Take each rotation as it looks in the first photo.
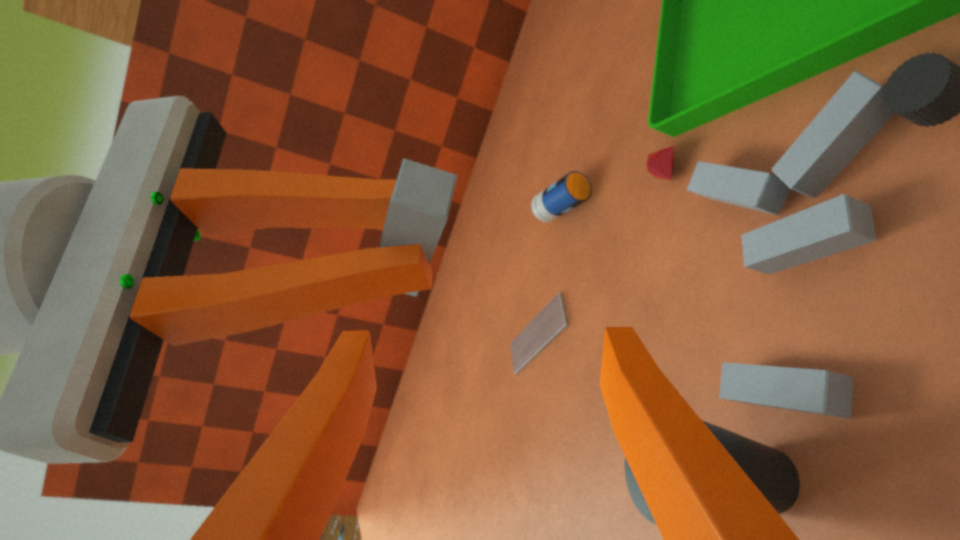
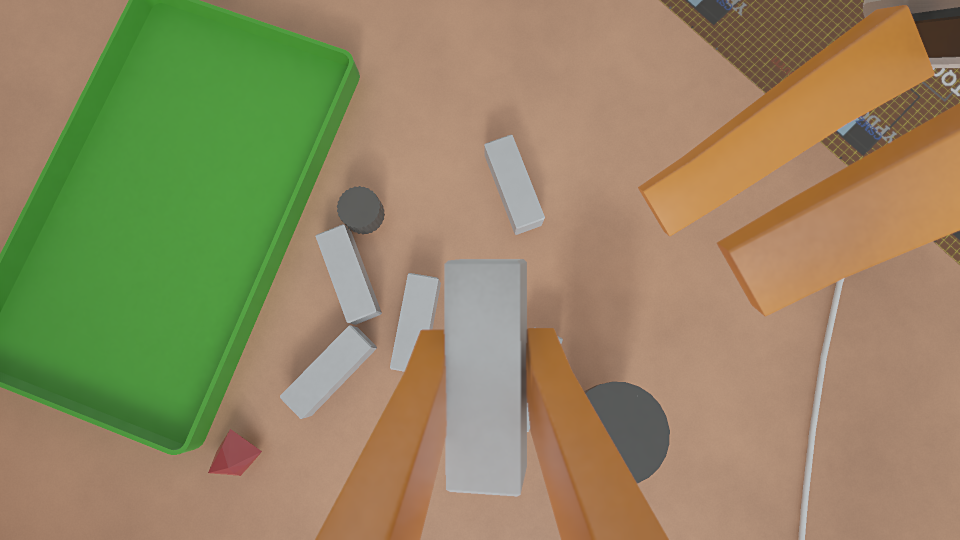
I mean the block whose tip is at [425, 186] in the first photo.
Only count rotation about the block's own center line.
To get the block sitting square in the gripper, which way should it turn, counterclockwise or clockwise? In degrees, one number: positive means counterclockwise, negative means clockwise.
9
